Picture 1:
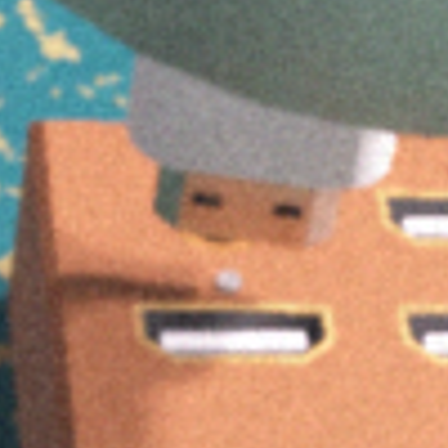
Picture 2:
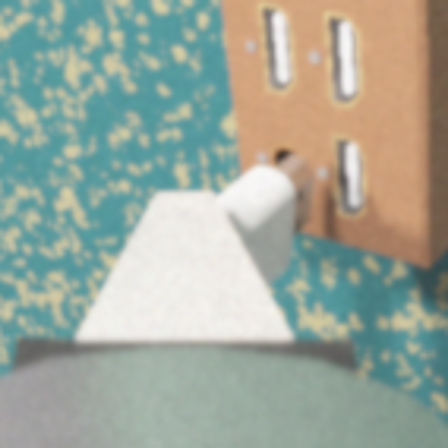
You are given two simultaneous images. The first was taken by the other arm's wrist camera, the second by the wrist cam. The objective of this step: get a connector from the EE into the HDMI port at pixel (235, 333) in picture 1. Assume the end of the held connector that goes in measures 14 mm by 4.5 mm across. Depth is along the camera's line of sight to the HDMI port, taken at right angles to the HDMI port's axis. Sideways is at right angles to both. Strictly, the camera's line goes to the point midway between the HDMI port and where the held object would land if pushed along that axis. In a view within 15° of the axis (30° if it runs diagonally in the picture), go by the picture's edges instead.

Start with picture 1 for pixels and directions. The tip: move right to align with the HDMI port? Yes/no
Yes

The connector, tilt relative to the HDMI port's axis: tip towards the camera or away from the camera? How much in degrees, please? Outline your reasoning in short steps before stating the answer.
If it were straight, the connector would be seen about 45° from end-on
It's seen about 44° from end-on
Its back end leans 45 - 44 = 1° towards the camera, so its tip points away from the camera
Final answer: Away, 1°

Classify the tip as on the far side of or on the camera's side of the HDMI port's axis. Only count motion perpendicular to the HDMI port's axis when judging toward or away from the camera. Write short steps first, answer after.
Picture 1: tip at [242, 222], HDMI port at [235, 333]
Picture 2: tip at [301, 193], HDMI port at [350, 178]
Let g be the gap along the axis, d the offset away from picture 1's camera, and s the offset to the right in picture 1
s ≈ -1.1 mm
In picture 1 it looks 8.4 mm out along the axis: 0.68 g + 0.73 d = 8.4
In picture 2 it looks -3.3 mm across the axis (down is positive): -0.86 d - 0.51 s = -3.3
Solving: g = 7.5 mm, d = 4.5 mm
Final answer: Far side

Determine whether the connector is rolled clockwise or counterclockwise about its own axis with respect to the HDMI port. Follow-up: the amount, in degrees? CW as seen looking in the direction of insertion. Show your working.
Across its tip, its midline runs from [151, 210] to [332, 234]
Matched to the HDMI port, that would run from [151, 222] to [332, 222]
So it's rolled about 10° clockwise
Final answer: Clockwise, 10°
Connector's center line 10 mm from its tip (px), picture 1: [258, 131]
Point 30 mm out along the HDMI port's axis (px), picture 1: [290, 51]
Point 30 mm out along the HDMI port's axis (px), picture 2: [244, 268]
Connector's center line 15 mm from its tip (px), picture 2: [250, 238]
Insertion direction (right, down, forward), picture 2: [0.63, -0.52, 0.58]
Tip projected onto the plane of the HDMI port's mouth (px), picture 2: [326, 173]
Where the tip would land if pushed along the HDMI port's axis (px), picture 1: [229, 289]
